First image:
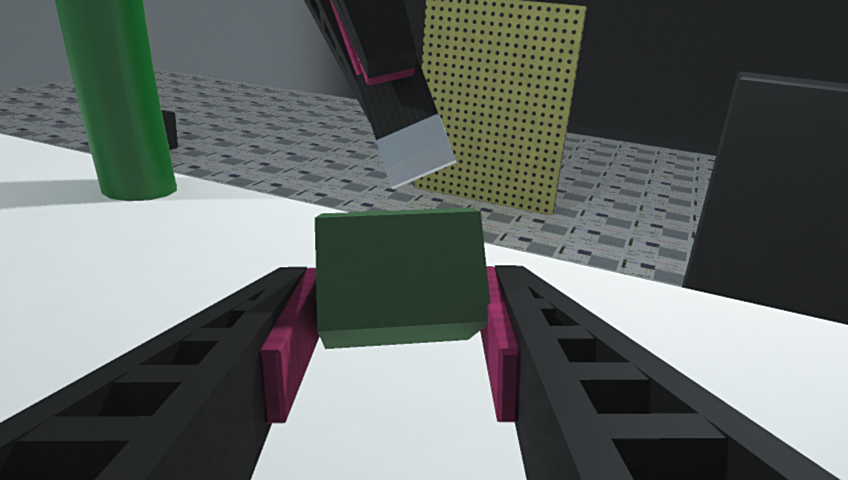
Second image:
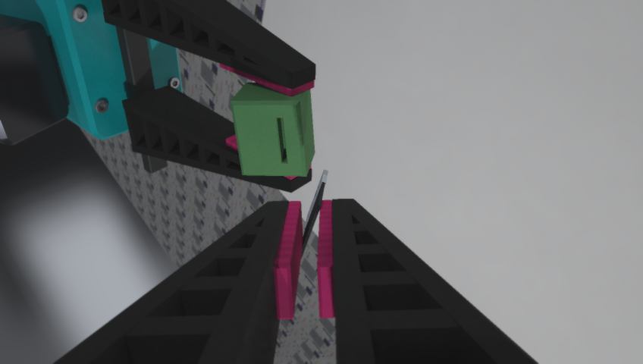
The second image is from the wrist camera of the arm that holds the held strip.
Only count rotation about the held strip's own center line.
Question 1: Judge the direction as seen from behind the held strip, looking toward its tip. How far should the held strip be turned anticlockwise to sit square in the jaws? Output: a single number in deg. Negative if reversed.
21.5
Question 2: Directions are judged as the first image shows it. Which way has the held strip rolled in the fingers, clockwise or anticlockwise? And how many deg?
anticlockwise, 21.5 degrees
